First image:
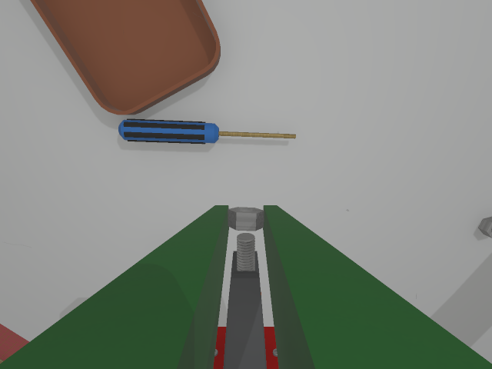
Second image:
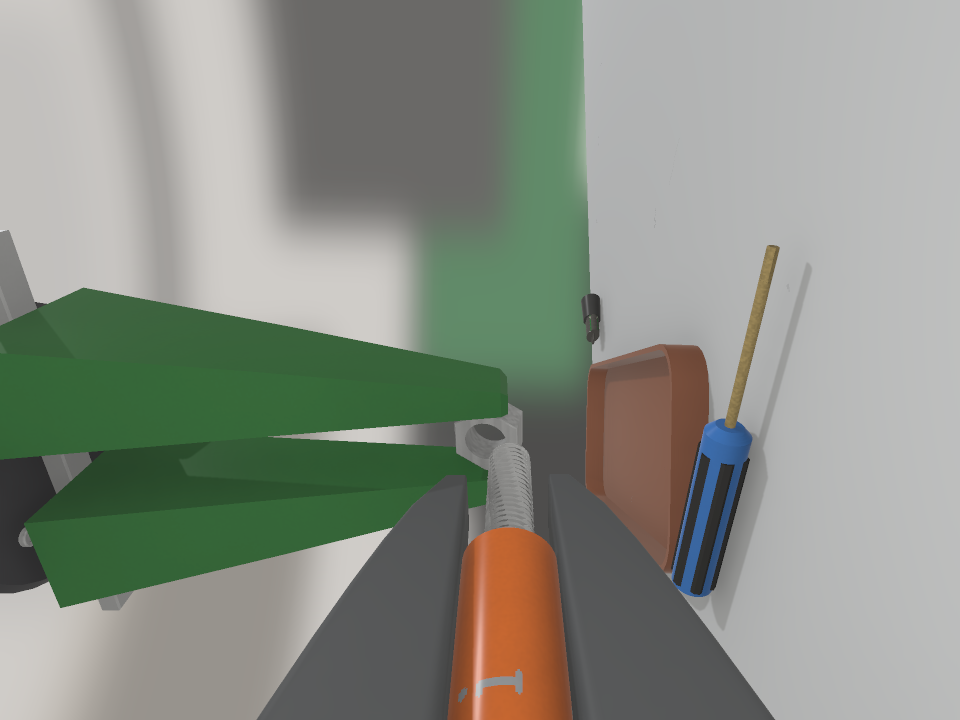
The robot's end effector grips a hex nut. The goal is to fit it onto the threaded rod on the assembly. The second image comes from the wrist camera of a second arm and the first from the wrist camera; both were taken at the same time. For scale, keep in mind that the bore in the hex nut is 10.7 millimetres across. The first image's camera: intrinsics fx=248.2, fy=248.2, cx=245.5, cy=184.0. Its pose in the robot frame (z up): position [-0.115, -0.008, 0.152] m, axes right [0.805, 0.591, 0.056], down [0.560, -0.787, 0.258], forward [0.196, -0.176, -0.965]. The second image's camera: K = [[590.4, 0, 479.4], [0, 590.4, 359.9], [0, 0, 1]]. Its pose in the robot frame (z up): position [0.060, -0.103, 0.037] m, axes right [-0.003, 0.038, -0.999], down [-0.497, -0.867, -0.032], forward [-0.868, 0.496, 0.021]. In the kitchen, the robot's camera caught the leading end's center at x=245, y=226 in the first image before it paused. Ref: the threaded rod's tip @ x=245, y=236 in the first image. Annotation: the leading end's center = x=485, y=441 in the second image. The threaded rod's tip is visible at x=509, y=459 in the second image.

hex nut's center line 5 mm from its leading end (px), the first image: x=246, y=216
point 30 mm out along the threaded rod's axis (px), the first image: x=245, y=181
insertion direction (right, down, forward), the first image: [0.00, 0.97, 0.24]
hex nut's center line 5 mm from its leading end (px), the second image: x=489, y=430
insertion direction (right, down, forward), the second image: [-0.05, 0.41, -0.91]
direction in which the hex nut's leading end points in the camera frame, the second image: [-0.22, 0.44, -0.87]
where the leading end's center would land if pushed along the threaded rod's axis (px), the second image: x=484, y=459
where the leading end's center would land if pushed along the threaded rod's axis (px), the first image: x=245, y=241

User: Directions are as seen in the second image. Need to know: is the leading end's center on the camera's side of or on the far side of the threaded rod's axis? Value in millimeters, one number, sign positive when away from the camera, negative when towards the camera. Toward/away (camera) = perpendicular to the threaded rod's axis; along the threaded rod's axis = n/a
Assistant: 0.4

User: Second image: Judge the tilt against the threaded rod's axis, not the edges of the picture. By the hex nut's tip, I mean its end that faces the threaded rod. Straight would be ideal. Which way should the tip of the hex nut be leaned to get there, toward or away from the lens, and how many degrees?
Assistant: Toward the lens, 3°

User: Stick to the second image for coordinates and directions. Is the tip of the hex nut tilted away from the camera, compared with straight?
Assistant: Yes

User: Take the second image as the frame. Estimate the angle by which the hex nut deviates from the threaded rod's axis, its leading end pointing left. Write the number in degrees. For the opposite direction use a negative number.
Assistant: 10

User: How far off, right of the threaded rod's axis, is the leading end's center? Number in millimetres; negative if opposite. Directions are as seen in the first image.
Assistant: -0.1
